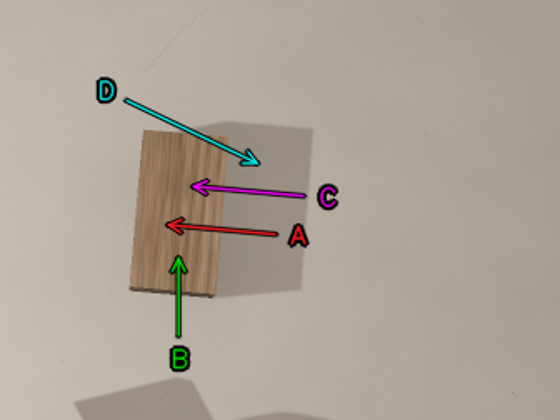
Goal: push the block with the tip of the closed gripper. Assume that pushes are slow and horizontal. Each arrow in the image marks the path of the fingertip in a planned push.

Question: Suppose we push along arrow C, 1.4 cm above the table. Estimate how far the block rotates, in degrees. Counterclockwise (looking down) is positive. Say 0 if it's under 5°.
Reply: 35

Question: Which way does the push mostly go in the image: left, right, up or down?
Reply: left
